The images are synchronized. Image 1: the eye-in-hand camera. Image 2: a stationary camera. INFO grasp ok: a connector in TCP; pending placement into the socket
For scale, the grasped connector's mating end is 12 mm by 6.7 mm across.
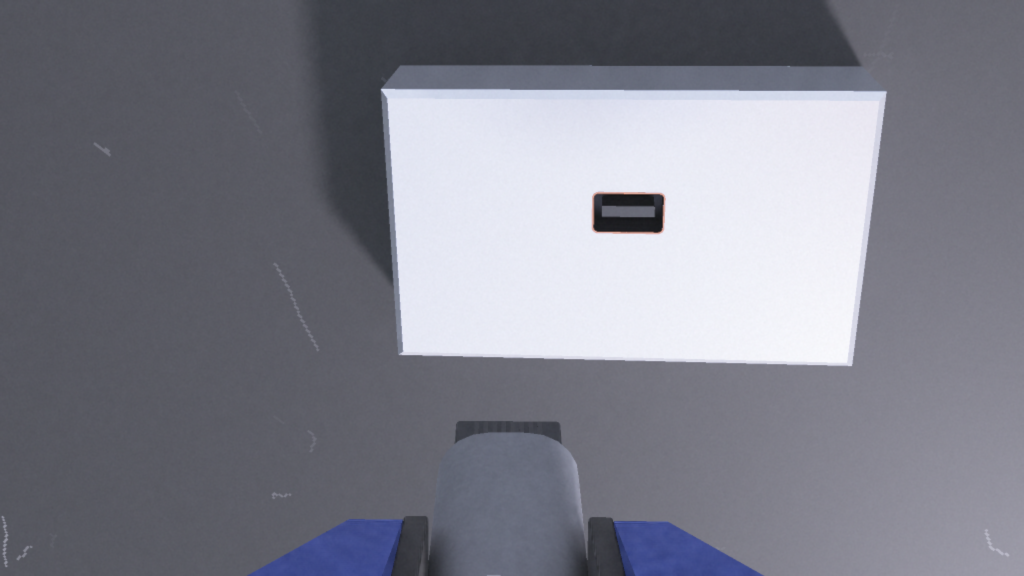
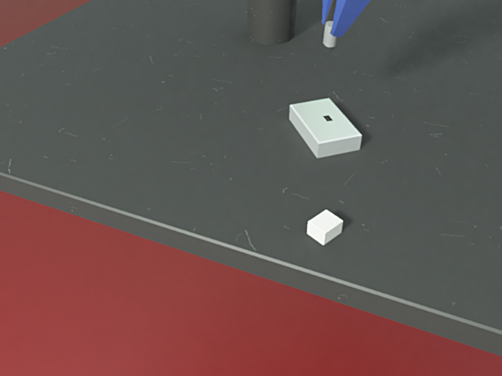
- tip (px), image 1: [508, 444]
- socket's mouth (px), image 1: [628, 213]
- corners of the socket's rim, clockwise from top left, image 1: [593, 193], [664, 194], [662, 232], [593, 231]
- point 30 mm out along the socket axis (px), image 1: [631, 278]
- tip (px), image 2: [328, 49]
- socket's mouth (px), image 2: [327, 118]
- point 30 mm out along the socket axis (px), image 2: [330, 95]
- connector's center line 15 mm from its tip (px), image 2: [330, 37]
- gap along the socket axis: 79.7 mm
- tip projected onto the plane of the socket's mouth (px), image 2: [322, 112]
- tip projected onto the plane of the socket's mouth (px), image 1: [545, 211]

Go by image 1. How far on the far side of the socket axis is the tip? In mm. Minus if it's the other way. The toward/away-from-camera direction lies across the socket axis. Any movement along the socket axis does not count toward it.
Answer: 0.6

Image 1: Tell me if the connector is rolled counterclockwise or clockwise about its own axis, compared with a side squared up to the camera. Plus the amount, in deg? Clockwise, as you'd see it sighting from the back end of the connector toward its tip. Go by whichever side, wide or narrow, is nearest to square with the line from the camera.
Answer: 0°

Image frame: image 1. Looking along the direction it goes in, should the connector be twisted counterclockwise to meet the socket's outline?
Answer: Yes.

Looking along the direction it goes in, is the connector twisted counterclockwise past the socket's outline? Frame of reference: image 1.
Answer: No.

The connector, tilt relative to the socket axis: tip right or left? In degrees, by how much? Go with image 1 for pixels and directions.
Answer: 5° left

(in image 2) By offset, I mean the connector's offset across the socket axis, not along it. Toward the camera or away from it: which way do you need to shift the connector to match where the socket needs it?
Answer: Toward

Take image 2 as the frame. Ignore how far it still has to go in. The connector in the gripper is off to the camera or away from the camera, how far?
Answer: Away from the camera, 13.4 mm.

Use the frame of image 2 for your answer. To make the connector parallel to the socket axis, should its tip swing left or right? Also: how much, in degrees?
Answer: 1° right

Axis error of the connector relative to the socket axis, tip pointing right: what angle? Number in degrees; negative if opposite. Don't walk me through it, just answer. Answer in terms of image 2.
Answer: -1
